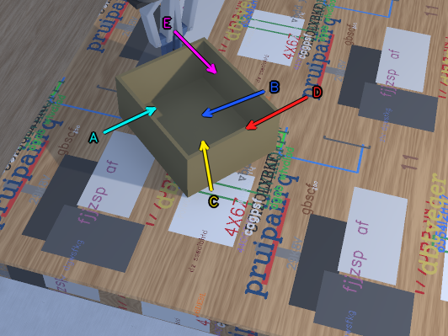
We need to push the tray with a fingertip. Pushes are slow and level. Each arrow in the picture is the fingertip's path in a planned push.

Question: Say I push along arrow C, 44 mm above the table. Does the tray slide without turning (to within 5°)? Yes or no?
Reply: Yes
